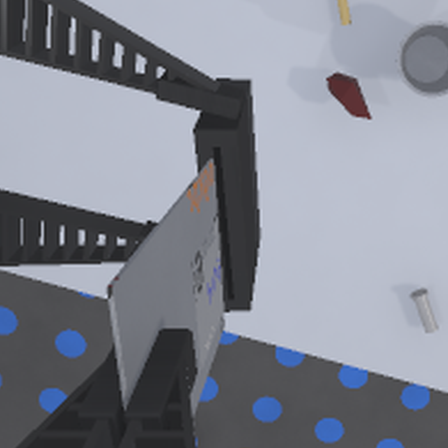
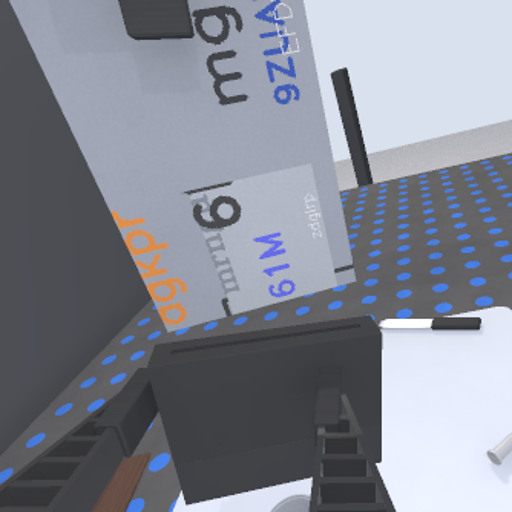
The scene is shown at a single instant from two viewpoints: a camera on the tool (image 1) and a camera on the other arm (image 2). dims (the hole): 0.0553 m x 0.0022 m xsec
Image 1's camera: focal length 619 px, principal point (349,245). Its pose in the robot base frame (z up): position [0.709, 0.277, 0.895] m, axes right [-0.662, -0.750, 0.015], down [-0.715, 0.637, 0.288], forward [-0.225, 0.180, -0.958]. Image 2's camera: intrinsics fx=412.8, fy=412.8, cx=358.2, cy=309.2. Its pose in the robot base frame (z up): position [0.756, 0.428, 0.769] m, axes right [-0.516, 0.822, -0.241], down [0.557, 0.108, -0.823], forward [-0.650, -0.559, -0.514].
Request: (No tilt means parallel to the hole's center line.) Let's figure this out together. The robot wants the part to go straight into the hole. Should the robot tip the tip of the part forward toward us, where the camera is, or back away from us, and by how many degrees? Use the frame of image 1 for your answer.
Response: Forward toward us, 8.3 degrees.
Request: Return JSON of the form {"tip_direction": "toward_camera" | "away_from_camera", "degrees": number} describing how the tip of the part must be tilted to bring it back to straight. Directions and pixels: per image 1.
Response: {"tip_direction": "toward_camera", "degrees": 8.3}
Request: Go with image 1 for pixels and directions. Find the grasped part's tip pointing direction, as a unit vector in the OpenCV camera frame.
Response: [-0.02, -0.37, 0.93]
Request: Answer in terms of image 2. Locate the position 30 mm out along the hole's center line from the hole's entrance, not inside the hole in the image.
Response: (257,239)
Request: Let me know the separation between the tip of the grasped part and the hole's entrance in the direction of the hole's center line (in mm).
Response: 10.8
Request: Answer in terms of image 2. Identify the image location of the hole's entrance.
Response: (270,338)
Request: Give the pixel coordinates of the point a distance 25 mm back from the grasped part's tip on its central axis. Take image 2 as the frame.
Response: (238,221)
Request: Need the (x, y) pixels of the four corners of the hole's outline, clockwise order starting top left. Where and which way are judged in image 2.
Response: (171,350), (358,323), (360,327), (170,353)
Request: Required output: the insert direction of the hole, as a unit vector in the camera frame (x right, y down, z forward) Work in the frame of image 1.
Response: [-0.06, -0.51, 0.86]
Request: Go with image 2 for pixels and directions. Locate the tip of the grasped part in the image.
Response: (265,305)
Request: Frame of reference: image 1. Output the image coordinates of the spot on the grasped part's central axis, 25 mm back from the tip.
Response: (201,281)
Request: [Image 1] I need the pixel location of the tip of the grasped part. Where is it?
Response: (218,246)
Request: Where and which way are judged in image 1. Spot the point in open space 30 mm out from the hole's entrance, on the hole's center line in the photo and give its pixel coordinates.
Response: (211,282)
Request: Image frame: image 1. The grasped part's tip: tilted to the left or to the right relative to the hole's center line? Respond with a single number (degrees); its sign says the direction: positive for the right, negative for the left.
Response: 4.9
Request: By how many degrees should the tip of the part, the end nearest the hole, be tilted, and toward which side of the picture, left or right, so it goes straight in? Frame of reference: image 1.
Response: 4.9° to the left
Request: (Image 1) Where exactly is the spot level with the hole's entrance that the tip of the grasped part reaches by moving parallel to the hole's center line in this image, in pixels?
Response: (222,228)
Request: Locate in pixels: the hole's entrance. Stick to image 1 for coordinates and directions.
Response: (224,229)
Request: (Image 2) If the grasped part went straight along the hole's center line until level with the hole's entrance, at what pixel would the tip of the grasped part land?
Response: (269,339)
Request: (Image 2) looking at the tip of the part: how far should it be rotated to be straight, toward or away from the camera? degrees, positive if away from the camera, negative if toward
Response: -2.6°
